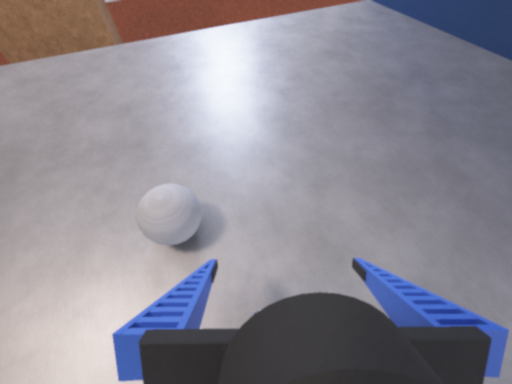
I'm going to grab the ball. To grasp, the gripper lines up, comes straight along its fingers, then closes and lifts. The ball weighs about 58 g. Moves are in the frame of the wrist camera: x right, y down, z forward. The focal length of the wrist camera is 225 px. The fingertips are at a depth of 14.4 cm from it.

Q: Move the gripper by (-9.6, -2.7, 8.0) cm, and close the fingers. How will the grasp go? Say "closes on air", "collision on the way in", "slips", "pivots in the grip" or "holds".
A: holds

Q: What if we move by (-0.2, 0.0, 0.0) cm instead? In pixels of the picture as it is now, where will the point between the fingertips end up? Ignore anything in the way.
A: (281, 263)
